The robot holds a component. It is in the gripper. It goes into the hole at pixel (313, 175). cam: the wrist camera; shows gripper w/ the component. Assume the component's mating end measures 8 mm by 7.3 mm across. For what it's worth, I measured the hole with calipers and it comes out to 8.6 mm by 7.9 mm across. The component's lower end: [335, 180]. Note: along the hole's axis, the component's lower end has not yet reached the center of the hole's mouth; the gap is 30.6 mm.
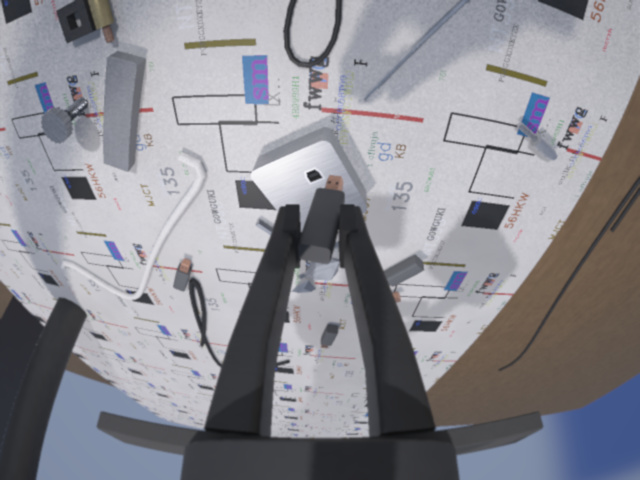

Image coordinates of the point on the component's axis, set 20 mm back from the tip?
[327, 209]

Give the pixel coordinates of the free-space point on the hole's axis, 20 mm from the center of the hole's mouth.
[310, 196]

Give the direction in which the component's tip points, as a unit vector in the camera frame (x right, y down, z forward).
[0.22, -0.76, 0.61]

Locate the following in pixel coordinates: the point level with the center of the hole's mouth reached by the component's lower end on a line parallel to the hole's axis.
[337, 148]

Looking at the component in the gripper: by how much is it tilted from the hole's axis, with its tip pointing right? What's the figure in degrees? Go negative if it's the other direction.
8

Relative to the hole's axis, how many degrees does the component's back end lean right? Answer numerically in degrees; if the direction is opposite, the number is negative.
-8

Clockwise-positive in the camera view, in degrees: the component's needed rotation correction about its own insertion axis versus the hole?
-28°

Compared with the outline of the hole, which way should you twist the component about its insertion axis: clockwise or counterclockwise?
Twist it counterclockwise.

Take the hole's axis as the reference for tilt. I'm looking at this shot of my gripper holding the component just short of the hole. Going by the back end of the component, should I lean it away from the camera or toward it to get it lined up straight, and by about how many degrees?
Toward the camera, 5°

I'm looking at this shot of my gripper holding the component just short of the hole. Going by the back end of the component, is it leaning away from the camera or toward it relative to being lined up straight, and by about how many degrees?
Away from the camera, 5°

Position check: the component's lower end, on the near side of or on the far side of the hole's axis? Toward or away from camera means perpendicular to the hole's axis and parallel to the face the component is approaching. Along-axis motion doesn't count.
Near side

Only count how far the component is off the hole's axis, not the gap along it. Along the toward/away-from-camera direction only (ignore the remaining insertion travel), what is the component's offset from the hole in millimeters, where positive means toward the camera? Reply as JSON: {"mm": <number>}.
{"mm": 20.7}

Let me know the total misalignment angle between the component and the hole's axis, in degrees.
10
